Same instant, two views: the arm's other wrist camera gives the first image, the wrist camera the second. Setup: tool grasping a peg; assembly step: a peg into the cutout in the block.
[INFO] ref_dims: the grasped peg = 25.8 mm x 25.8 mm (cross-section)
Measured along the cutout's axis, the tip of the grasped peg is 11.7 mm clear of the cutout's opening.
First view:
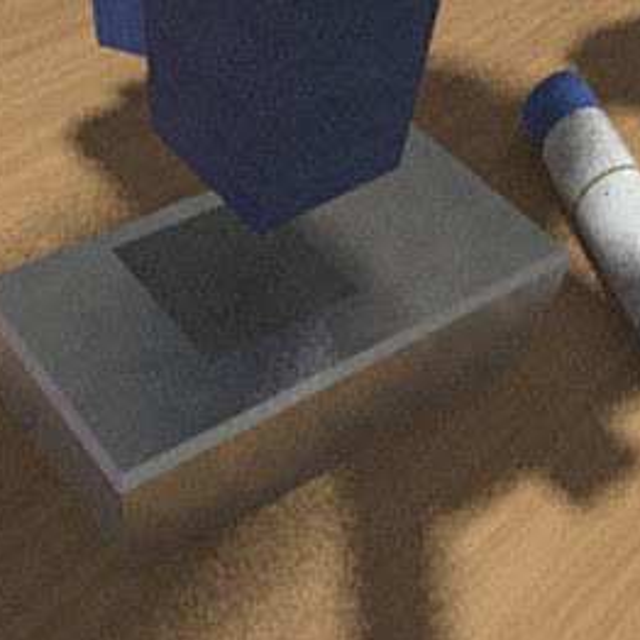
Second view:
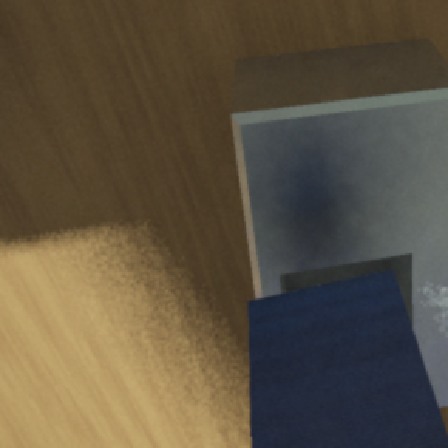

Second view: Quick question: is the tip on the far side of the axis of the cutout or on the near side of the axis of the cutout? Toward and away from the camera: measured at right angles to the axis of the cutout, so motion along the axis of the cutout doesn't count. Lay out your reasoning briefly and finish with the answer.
The second view: tip at (327, 331), cutout at (349, 314)
The first view: tip at (274, 156), cutout at (235, 270)
Let g be the gap along the axis, d the offset away from the second view's camera, and s the offset to the right in the second view
s ≈ -4.8 mm
In the second view it looks 1.8 mm out along the axis: 0.76 g + 0.65 d + 0.02 s = 1.8
In the first view it looks 15.8 mm out along the axis: 0.77 g - 0.42 d - 0.49 s = 15.8
Solving: g = 11.6 mm, d = -10.7 mm
So: near side
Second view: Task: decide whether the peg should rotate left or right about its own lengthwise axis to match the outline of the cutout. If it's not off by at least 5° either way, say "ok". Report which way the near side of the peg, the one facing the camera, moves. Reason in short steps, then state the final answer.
Across its tip, its midline runs from (264, 346) to (388, 317)
Matched to the cutout, that would run from (264, 344) to (388, 319)
So it's rolled about 2° left
So: ok
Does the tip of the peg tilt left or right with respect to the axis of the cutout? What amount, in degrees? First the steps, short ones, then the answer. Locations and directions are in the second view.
Tip at (327, 331)
10 mm back along its center line: (336, 384)
If it were straight, that would be at (334, 384)
The difference has a component of 1.7 px right
At about 5.99 px/mm, that's 1.7 / 5.99 = 0.3 mm
Its rear end leans asin(0.3 / 10) = 2° that way, so its tip points left
So: 2° left
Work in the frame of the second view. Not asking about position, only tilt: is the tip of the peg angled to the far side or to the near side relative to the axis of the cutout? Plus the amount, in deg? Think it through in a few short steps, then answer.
Tip at (327, 331)
10 mm back along its center line: (336, 384)
If it were straight, that would be at (334, 384)
The difference has a component of 1.0 px to the far side
At about 4.2 px/mm, that's 1.0 / 4.2 = 0.2 mm
Its rear end leans asin(0.2 / 10) = 1° that way, so its tip points to the near side
So: 1° to the near side
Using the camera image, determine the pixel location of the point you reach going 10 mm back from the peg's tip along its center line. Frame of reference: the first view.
(280, 87)
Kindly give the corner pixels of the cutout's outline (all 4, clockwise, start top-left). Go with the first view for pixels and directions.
(110, 249), (256, 190), (360, 291), (210, 363)
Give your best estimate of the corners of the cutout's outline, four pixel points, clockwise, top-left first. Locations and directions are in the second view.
(279, 274), (412, 253), (413, 350), (290, 373)
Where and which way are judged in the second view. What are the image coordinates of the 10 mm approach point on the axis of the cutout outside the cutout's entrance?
(358, 358)
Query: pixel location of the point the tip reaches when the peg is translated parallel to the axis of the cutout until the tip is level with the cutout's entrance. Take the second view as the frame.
(320, 281)
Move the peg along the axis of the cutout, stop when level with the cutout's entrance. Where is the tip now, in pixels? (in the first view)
(268, 226)
